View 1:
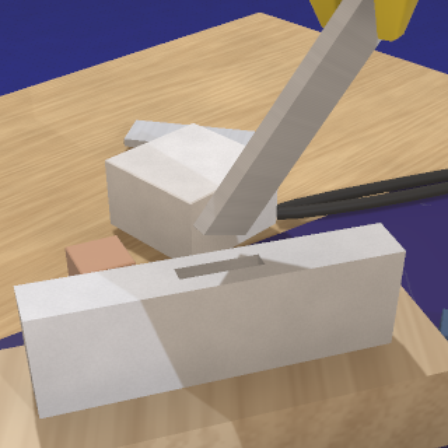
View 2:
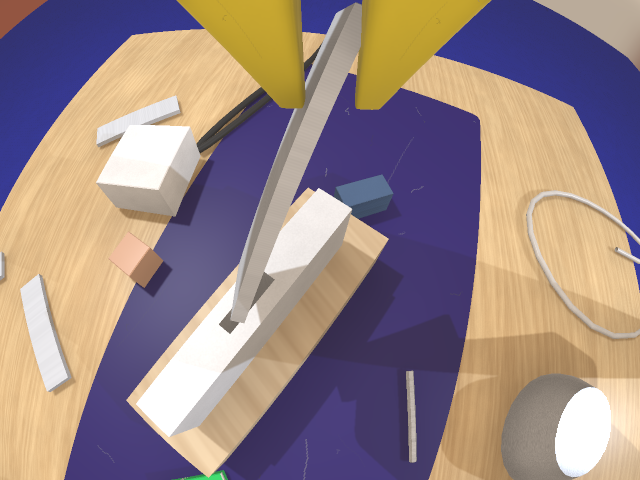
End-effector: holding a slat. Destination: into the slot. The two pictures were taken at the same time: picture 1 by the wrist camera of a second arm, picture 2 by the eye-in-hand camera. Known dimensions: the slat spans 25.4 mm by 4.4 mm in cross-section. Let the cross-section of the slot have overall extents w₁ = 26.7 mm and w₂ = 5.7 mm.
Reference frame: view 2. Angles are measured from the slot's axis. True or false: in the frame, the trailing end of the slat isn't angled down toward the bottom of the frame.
True

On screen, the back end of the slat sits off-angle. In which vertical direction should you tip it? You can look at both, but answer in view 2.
Down

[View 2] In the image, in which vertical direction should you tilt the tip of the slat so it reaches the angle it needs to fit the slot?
Up

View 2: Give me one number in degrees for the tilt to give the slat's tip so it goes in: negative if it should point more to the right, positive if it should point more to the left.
-19°

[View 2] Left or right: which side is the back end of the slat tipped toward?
Right

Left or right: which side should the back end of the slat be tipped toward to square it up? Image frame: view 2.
Left

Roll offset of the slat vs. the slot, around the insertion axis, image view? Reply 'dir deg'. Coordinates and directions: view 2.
ccw 34

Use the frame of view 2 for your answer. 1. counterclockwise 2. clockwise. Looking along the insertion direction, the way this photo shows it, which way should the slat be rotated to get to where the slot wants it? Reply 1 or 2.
2
